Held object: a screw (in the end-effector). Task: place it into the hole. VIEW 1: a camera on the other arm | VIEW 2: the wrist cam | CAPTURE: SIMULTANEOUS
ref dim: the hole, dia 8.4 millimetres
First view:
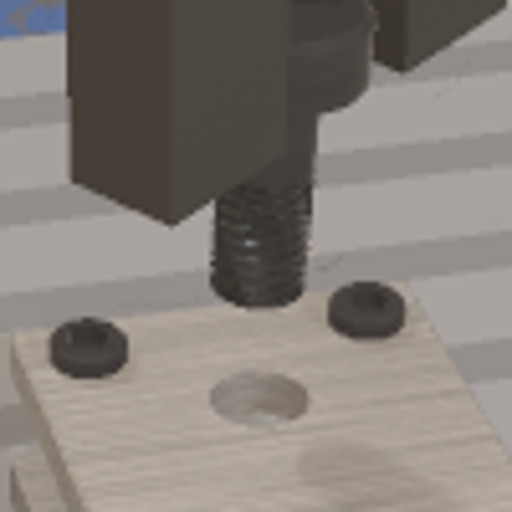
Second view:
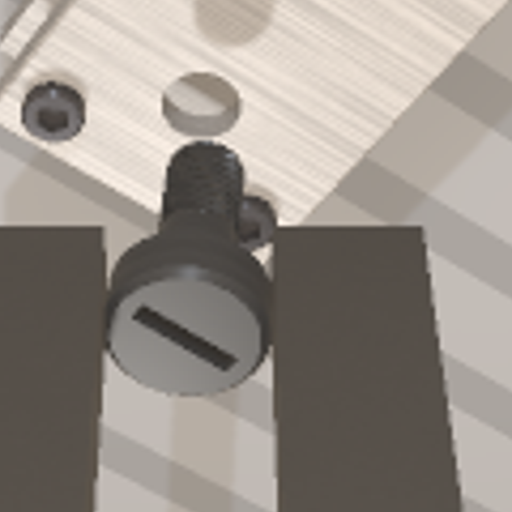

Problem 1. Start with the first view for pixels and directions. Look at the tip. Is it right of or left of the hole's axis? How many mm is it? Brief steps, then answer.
Tip at (257, 286), hole at (259, 398)
Gap along the axis ≈ 11.4 mm
Pushed straight in, it lands at (252, 402)
Its miss has a component of 6.7 px left
Scale that way ≈ 12.0 px/mm
Offset = 6.7 / 12.0 = 0.6 mm
Answer: left, 0.6 mm
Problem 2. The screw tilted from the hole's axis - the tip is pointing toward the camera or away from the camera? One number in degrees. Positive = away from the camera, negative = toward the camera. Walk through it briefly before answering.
If it were straight, the screw would be seen about 57° from end-on
It's seen about 59° from end-on
Its back end leans 59 - 57 = 2° away from the camera, so its tip points toward the camera
Answer: -2
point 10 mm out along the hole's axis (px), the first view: (263, 297)
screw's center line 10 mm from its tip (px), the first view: (265, 179)
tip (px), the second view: (205, 171)
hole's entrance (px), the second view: (201, 106)
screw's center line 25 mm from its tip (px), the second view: (185, 333)
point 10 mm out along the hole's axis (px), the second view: (198, 162)
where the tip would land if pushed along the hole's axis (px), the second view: (209, 106)
